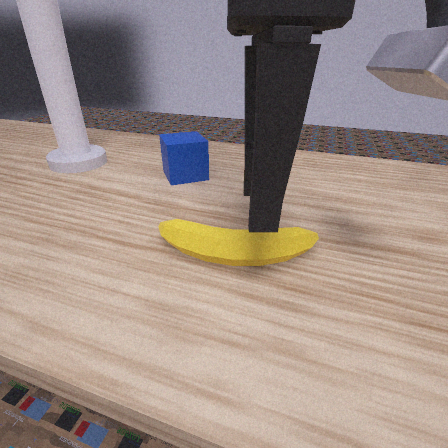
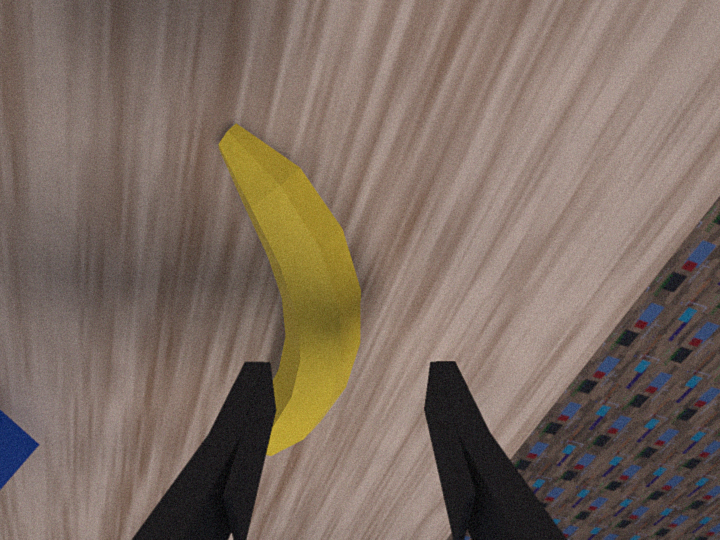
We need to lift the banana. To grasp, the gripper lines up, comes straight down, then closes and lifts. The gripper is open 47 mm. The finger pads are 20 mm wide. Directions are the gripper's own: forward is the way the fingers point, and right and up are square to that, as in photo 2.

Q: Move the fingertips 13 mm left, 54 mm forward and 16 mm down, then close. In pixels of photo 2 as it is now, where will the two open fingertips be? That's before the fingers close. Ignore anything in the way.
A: (271, 327) and (374, 327)

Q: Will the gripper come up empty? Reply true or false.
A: false
